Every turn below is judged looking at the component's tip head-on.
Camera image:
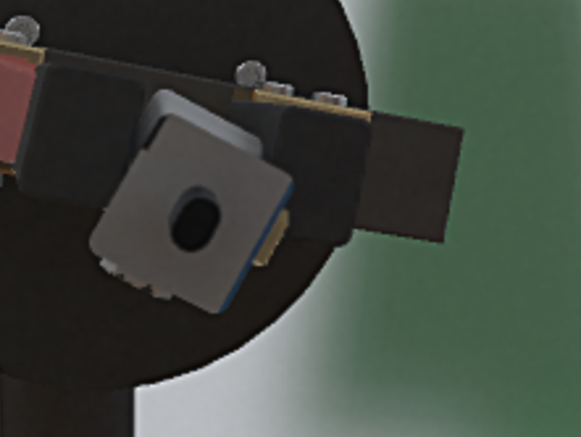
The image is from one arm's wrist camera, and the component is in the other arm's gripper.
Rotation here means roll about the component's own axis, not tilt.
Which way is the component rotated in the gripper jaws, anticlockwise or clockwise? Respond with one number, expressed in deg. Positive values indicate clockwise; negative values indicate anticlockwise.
17

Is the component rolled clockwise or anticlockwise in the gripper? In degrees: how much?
Clockwise, 17°
